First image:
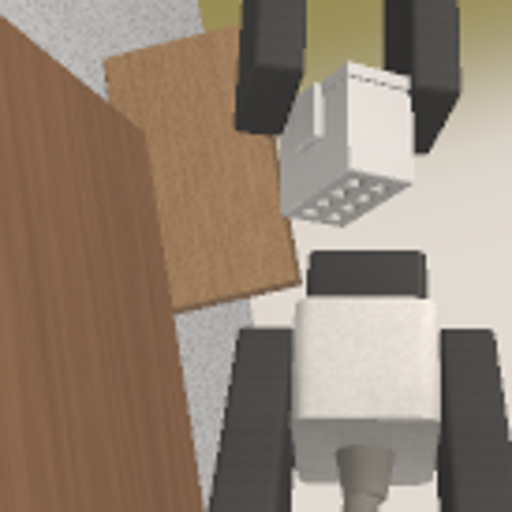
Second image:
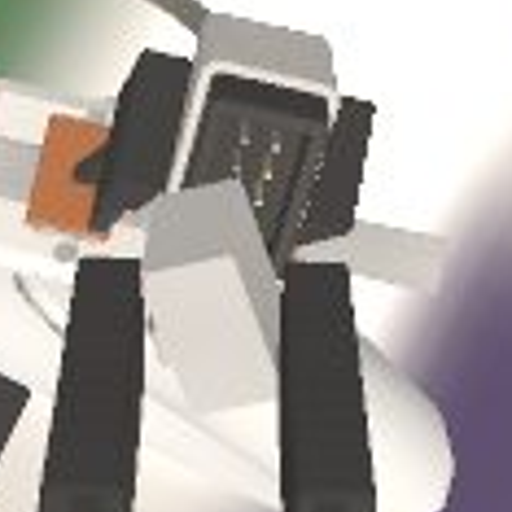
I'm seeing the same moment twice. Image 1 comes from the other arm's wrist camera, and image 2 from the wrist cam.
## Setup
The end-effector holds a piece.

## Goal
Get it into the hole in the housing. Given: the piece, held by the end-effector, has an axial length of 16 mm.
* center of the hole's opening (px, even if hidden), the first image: (367, 288)
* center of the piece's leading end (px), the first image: (346, 200)
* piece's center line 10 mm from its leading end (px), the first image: (345, 138)
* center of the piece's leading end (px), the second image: (220, 250)
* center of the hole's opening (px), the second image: (248, 192)
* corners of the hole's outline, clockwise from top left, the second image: (224, 113), (312, 133), (271, 267), (185, 248)
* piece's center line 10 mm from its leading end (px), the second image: (215, 302)
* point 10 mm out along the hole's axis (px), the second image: (248, 232)
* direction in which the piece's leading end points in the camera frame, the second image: [0.07, -0.48, 0.87]
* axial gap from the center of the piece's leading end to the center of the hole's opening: 13 mm
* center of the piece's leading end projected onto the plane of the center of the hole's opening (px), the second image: (221, 196)
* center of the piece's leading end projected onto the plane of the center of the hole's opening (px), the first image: (344, 283)

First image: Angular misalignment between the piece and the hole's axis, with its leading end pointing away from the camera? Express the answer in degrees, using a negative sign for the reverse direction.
6

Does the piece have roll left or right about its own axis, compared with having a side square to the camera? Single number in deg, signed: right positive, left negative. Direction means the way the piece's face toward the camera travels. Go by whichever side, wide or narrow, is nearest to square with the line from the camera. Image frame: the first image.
31

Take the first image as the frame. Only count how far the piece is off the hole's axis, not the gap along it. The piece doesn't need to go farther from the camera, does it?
Yes, it does.

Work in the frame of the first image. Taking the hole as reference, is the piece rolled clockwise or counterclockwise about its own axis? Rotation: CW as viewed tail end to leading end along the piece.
counterclockwise

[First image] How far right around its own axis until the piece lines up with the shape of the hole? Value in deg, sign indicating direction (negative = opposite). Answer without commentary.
-31

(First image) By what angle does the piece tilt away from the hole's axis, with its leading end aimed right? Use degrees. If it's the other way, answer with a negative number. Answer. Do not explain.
2

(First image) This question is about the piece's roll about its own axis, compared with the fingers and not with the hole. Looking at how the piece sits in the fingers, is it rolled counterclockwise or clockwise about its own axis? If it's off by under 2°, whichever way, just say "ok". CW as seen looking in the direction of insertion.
counterclockwise
